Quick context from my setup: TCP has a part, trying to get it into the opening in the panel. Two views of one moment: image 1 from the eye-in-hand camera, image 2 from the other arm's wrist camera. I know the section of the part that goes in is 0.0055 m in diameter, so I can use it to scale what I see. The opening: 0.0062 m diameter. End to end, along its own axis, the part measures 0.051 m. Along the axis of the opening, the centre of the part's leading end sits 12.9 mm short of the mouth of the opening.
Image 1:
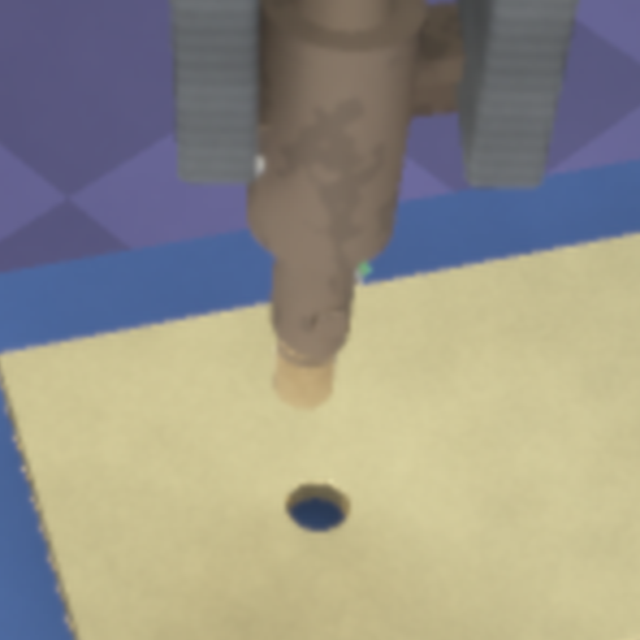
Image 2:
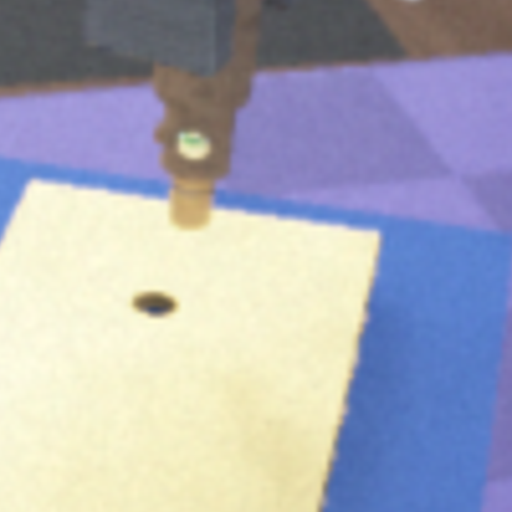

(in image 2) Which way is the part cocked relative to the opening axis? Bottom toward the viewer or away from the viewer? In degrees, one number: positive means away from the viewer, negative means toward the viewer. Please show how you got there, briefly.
If it were straight, the part would be seen about 59° from end-on
It's seen about 56° from end-on
Its tail end leans 59 - 56 = 3° toward the viewer, so its bottom points away from the viewer
So: 3
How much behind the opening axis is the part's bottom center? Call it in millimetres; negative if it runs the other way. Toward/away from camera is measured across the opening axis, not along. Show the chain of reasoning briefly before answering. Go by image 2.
Image 2: bottom at (189, 219), opening at (155, 303)
Image 1: bottom at (302, 387), opening at (317, 505)
Let g be the gap along the axis, d the offset away from image 2's camera, and s the offset to the right in image 2
s ≈ 3.7 mm
In image 2 it looks 10.9 mm out along the axis: 0.84 g + 0.55 d = 10.9
In image 1 it looks -2.0 mm across the axis (right is positive): -0.87 d - 0.48 s = -2.0
Solving: g = 12.8 mm, d = 0.3 mm
So: 0.3
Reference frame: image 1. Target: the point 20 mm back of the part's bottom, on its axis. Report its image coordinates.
(321, 206)
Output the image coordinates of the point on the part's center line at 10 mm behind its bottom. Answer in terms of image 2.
(195, 152)
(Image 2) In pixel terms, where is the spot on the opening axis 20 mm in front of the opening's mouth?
(163, 169)
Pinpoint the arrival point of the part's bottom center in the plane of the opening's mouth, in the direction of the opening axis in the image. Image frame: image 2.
(183, 304)
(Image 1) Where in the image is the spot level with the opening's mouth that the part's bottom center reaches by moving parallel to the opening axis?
(298, 479)
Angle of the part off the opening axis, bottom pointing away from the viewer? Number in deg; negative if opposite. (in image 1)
-3
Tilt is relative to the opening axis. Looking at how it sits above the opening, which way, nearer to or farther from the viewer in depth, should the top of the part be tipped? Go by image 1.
Toward the viewer
